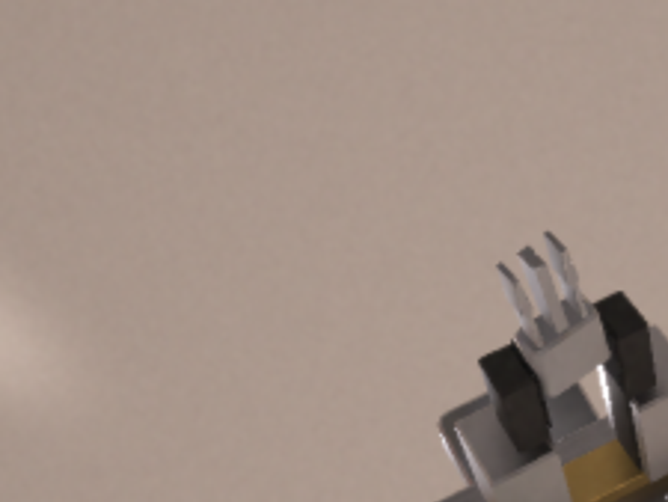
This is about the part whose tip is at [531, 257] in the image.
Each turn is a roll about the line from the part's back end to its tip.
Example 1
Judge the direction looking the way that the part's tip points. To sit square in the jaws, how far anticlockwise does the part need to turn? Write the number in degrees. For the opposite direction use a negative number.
+6

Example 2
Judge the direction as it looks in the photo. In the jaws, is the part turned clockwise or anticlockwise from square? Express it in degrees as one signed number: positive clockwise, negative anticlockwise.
-6
